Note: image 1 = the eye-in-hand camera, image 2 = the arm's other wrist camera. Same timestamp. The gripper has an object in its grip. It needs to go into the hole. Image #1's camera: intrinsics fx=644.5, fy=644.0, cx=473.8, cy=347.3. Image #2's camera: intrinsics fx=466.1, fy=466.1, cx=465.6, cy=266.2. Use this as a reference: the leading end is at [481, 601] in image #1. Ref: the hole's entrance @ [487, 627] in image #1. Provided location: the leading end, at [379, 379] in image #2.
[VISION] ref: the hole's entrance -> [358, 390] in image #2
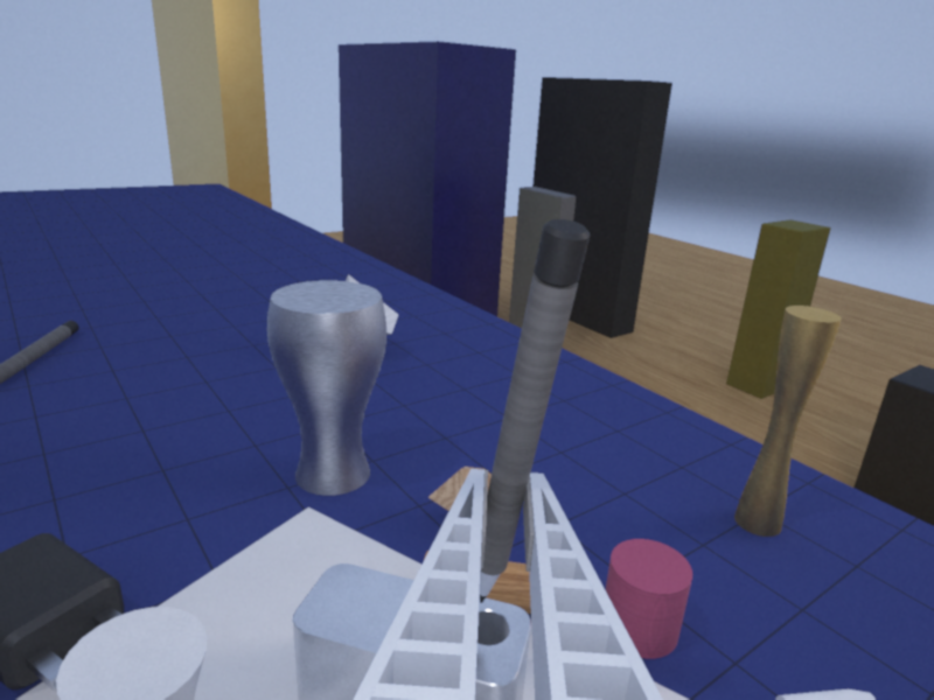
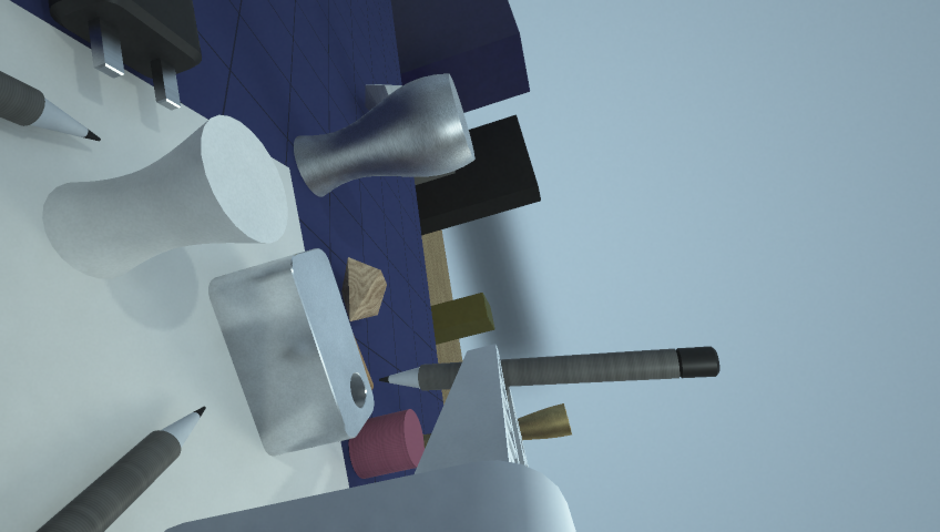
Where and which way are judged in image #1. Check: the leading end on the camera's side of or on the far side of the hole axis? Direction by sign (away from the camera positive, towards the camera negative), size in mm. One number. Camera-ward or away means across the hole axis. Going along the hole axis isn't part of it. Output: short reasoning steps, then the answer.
Image #1: leading end at [481, 601], hole at [487, 627]
Image #2: leading end at [379, 379], hole at [358, 390]
Let g be the gap along the axis, d the offset away from image #1's camera, and s the offset to the right in image #1
s ≈ -2.5 mm
In image #1 it looks 7.1 mm out along the axis: 0.7 g + 0.71 d + 0.01 s = 7.1
In image #2 it looks 8.8 mm out along the axis: 0.91 g + 0.35 d + 0.21 s = 8.8
Solving: g = 10.3 mm, d = -0.1 mm
Final answer: -0.1
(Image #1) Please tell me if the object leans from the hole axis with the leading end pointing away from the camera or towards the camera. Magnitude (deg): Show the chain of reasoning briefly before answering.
If it were straight, the object would be seen about 47° from end-on
It's seen about 38° from end-on
Its tail end leans 47 - 38 = 9° towards the camera, so its leading end points away from the camera
Final answer: away, 9°
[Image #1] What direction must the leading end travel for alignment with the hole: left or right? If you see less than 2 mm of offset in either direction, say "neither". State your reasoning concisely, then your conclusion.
Leading end at [481, 601], hole at [487, 627]
Gap along the axis ≈ 10.3 mm
Pushed straight in, it lands at [479, 626]
Its miss has a component of 7.8 px left
Scale that way ≈ 3.12 px/mm
Offset = 7.8 / 3.12 = 2.5 mm
Final answer: right
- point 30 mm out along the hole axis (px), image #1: [493, 551]
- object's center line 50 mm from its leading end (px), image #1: [508, 485]
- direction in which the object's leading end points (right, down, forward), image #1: [-0.14, 0.84, 0.52]
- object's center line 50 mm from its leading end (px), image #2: [498, 373]
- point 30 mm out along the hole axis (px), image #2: [426, 373]
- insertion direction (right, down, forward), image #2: [-0.95, 0.26, 0.15]
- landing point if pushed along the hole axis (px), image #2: [356, 385]
